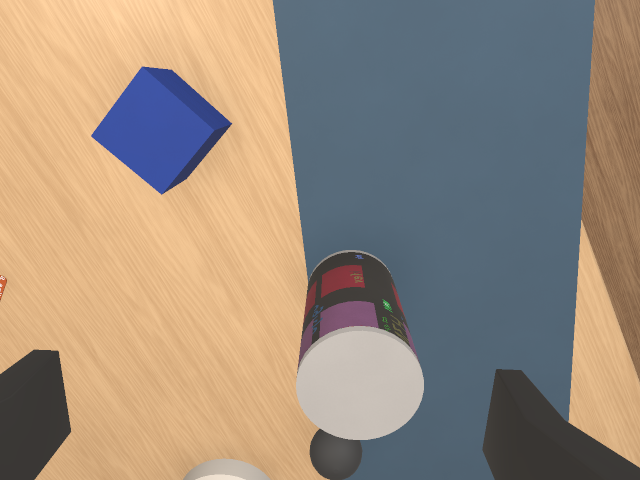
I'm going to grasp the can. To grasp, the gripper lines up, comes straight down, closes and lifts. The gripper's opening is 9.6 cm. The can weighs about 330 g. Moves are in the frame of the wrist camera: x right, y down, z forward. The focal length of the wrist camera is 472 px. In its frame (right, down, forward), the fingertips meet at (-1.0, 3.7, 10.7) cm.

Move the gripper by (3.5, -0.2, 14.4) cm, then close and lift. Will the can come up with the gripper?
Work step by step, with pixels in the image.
Open fingertips: (276, 301) and (457, 308)
Their height above the table: 10.2 cm
Way in: clear.
The fingers overlap it by 2.0 cm from their tips.
They only catch its edge, so the first finger pushes it aside.
Answer: No.
